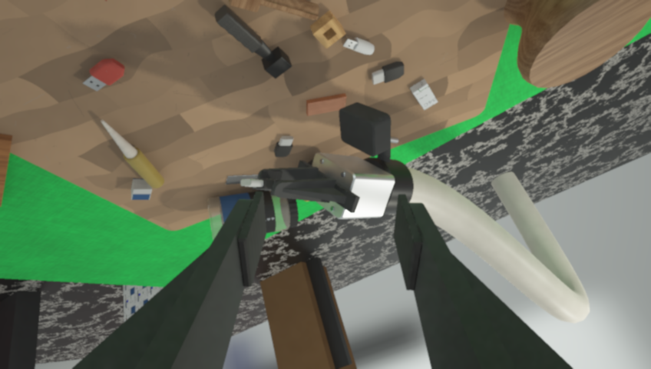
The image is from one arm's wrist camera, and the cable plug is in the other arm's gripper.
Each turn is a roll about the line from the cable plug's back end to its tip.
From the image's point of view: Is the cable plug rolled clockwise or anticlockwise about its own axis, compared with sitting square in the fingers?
Anticlockwise
